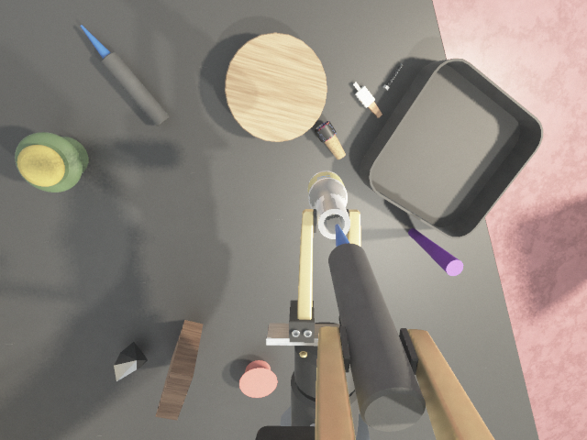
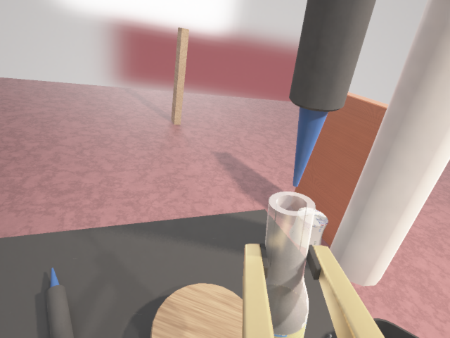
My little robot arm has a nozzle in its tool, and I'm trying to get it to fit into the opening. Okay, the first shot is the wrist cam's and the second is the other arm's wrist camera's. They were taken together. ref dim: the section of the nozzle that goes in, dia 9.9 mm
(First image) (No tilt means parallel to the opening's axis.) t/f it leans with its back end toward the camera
false
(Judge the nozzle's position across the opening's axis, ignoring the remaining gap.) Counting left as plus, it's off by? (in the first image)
-1 mm
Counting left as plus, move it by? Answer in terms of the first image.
1 mm
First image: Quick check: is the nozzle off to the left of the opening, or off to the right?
It's off to the right.
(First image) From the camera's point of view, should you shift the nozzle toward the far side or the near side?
The far side
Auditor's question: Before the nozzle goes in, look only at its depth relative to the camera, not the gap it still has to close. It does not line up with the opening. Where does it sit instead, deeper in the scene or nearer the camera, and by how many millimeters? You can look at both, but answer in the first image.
Nearer the camera, 1 mm
